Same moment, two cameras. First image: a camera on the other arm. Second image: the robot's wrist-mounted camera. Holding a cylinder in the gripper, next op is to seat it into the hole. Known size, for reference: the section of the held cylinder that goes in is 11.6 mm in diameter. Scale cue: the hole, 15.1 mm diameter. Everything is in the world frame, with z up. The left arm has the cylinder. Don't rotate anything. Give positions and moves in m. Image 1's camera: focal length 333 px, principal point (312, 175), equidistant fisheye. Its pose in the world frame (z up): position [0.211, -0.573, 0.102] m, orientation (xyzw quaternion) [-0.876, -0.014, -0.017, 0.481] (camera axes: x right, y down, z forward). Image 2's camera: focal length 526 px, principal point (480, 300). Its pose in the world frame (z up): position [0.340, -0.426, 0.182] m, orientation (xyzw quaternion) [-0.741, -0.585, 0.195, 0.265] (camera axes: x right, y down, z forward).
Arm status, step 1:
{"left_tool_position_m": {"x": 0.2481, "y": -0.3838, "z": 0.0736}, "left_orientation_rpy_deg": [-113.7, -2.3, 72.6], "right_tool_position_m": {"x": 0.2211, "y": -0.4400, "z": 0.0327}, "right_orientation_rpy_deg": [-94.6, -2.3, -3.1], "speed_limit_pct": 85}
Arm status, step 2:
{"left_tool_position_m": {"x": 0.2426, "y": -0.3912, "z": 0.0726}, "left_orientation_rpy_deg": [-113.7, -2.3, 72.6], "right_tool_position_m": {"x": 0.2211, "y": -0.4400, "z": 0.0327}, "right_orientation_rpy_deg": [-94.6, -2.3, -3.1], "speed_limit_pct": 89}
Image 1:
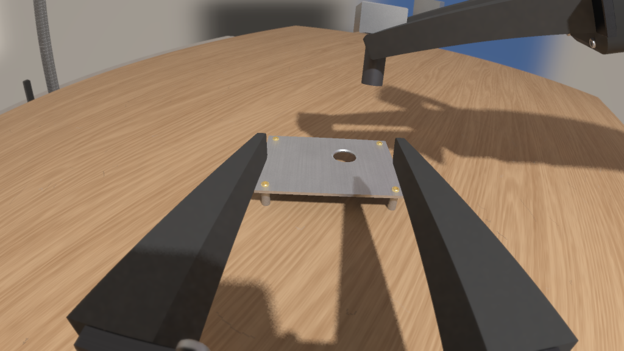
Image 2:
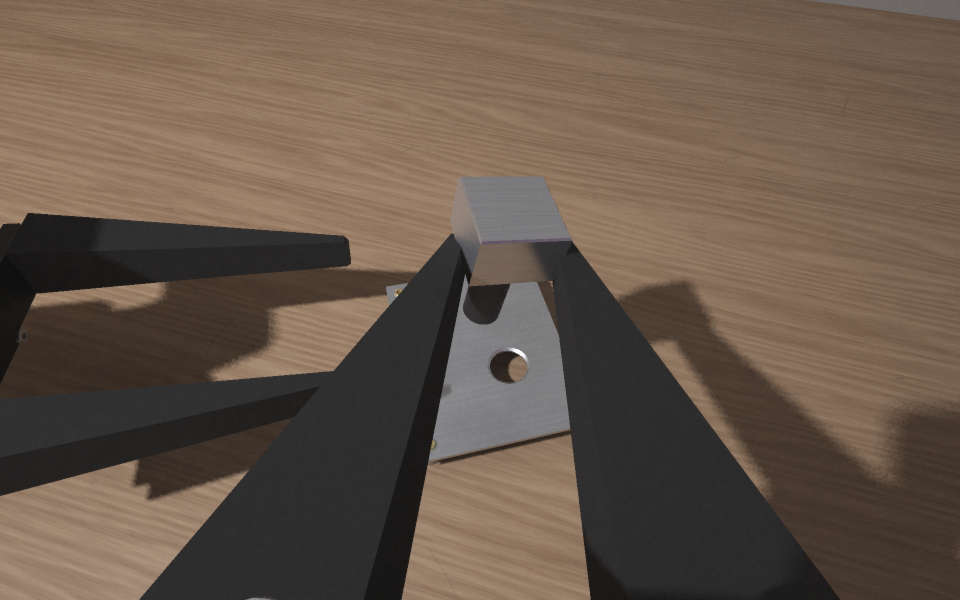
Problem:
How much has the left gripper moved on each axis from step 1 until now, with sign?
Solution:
{"x": -0.0055, "y": -0.0074, "z": -0.0010}
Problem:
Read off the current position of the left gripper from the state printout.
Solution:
{"x": 0.2426, "y": -0.3912, "z": 0.0726}
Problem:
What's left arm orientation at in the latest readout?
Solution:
[-113.7, -2.3, 72.6]
